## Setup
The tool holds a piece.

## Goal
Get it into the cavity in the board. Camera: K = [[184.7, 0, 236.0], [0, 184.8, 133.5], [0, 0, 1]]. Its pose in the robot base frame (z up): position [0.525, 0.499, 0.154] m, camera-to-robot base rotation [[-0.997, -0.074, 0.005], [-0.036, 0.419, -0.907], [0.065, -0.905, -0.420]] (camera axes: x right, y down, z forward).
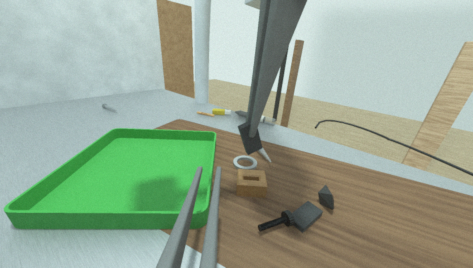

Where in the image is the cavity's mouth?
(251, 177)
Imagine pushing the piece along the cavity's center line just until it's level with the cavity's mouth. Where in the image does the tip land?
(250, 177)
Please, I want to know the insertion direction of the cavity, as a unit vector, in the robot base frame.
[0.00, 0.00, -1.00]
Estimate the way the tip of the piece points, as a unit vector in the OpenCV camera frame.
[0.26, 0.78, 0.57]
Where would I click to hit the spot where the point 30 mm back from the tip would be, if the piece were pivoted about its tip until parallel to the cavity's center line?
(257, 125)
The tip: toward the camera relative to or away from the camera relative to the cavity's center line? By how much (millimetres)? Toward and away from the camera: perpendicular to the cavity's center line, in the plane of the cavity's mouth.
toward, 0.5 mm
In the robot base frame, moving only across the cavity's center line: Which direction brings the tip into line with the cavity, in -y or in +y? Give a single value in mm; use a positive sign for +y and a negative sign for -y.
-0.4
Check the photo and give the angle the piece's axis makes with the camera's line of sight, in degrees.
49°
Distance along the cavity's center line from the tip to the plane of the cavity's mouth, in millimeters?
36.8 mm
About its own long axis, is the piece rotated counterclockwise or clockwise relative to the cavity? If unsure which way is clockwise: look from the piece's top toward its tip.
counterclockwise
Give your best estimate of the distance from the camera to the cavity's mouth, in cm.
22.5 cm
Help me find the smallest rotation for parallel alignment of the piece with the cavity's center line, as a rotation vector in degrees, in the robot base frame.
[11, -18, 0]
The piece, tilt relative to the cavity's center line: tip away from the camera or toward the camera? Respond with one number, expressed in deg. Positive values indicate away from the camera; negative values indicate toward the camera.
14
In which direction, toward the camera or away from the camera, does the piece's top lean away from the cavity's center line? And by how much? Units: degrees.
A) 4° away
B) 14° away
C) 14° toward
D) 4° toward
C
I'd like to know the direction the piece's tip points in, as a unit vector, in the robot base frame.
[-0.31, -0.20, -0.93]
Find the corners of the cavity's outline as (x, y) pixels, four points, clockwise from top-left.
(243, 174), (259, 176), (259, 180), (243, 178)
